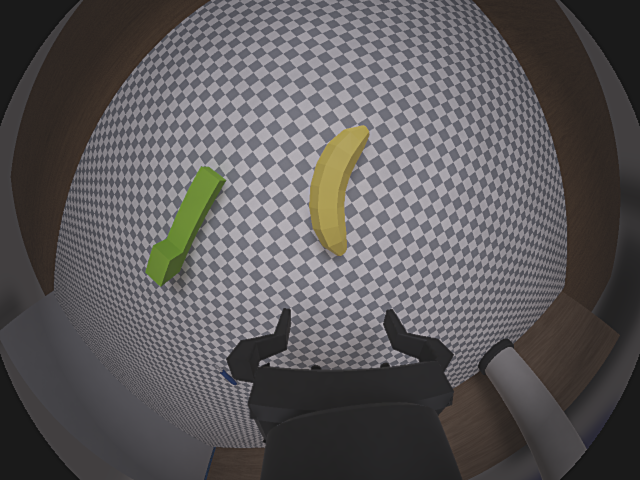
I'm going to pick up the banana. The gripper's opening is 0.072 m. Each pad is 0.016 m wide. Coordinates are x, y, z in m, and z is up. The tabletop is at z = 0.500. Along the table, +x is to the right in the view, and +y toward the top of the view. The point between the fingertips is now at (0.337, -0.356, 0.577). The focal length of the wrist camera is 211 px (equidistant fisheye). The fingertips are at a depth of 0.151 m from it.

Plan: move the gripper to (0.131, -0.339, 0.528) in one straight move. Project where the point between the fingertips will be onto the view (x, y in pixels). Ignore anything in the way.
(154, 264)

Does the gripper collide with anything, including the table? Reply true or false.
true

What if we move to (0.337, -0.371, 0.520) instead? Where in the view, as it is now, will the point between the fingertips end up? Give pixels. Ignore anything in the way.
(333, 295)

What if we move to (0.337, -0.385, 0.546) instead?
(334, 322)
